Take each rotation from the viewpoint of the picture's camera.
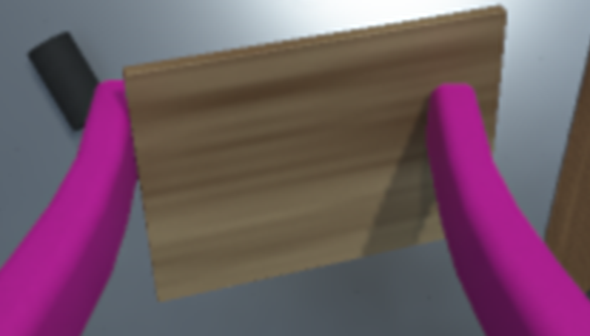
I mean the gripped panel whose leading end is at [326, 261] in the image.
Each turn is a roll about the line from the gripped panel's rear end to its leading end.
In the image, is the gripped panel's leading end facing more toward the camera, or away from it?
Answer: Away
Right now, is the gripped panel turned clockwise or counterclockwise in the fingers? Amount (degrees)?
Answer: 15.8° counterclockwise
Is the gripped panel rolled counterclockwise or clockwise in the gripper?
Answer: Counterclockwise
